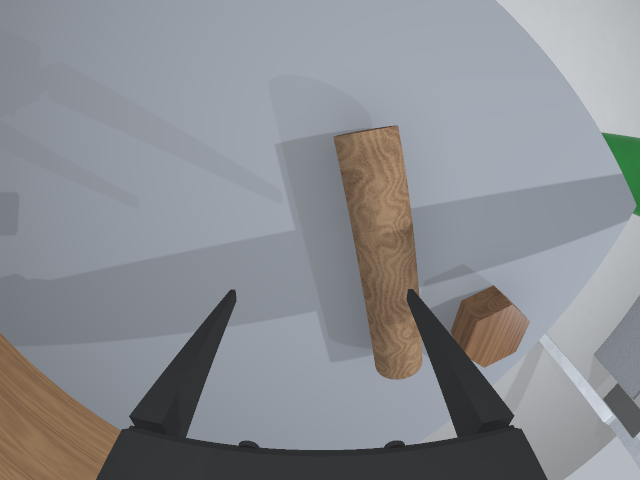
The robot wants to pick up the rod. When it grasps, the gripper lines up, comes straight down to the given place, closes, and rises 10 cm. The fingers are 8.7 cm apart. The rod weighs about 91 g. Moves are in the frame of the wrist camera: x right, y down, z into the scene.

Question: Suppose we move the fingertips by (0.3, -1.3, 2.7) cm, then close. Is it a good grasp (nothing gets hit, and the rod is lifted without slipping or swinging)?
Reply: No
